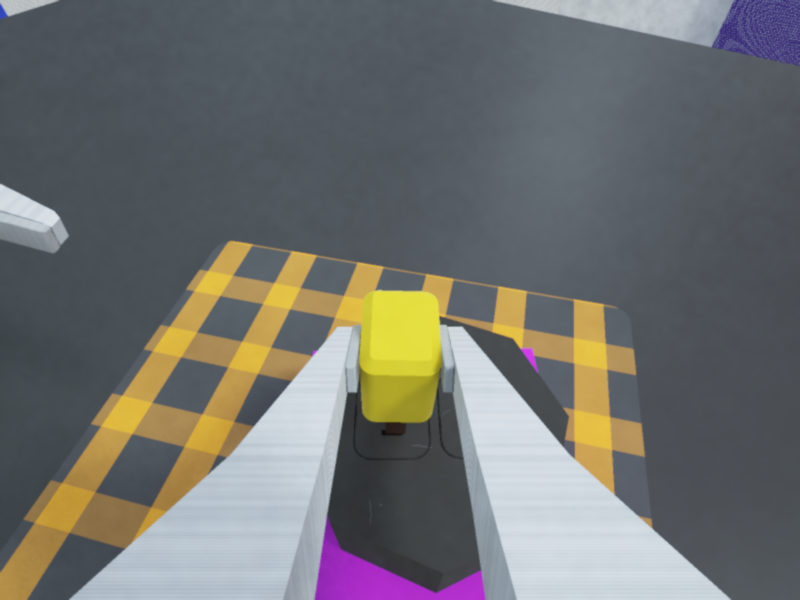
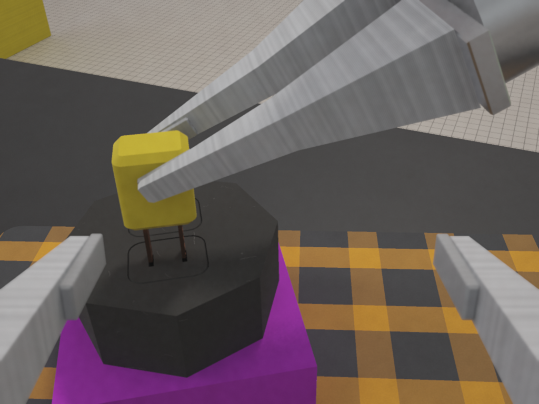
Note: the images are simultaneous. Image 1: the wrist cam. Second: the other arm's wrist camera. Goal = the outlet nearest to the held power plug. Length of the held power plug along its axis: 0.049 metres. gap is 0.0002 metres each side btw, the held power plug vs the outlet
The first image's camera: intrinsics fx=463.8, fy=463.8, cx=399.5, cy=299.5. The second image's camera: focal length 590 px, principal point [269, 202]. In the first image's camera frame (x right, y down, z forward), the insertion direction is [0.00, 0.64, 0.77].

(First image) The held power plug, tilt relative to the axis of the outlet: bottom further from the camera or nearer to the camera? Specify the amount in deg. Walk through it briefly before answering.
Bottom at [395, 413]
30 mm back along its center line: [398, 365]
If it were straight, that would be at [394, 364]
The difference has a component of 0.9 px nearer to the camera
At about 3.08 px/mm, that's 0.9 / 3.08 = 0.3 mm
Its upper end leans asin(0.3 / 30) = 1° that way, so its bottom points further from the camera
=> Further, 1 deg
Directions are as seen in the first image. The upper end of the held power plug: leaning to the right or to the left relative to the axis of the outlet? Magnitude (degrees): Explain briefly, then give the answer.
Bottom at [395, 413]
30 mm back along its center line: [398, 365]
If it were straight, that would be at [394, 364]
The difference has a component of 3.9 px to the right
At about 3.59 px/mm, that's 3.9 / 3.59 = 1.1 mm
Its upper end leans asin(1.1 / 30) = 2° that way, so its bottom points to the left
=> Right, 2 deg
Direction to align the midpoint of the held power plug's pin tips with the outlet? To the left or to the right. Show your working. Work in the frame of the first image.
Bottom at [395, 413], outlet at [391, 414]
Gap along the axis ≈ 0.3 mm
Pushed straight in, it lands at [395, 413]
Its miss has a component of 3.4 px to the right
Scale that way ≈ 3.05 px/mm
Offset = 3.4 / 3.05 = 1.1 mm
=> Left
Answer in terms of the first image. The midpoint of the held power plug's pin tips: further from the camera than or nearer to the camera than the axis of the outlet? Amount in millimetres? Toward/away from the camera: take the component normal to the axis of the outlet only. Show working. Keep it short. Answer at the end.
The first image: bottom at [395, 413], outlet at [391, 414]
The second image: bottom at [167, 255], outlet at [167, 258]
Let g be the gap along the axis, d the offset away from the first image's camera, and s the offset to the right in the first image
s ≈ 1.1 mm
In the first image it looks 0.2 mm out along the axis: 0.44 g + 0.9 d - 0.01 s = 0.2
In the second image it looks 1.0 mm out along the axis: 0.76 g + 0.03 d + 0.65 s = 1.0
Solving: g = 0.4 mm, d = 0.1 mm
=> Further, 0.1 mm
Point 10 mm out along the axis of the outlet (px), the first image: [391, 399]
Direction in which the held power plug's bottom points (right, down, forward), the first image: [-0.04, 0.63, 0.77]
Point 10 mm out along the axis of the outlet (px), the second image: [164, 238]
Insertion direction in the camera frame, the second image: [0.03, 0.81, 0.59]
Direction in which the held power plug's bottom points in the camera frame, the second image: [0.02, 0.83, 0.56]
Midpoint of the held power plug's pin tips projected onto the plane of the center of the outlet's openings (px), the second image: [167, 256]
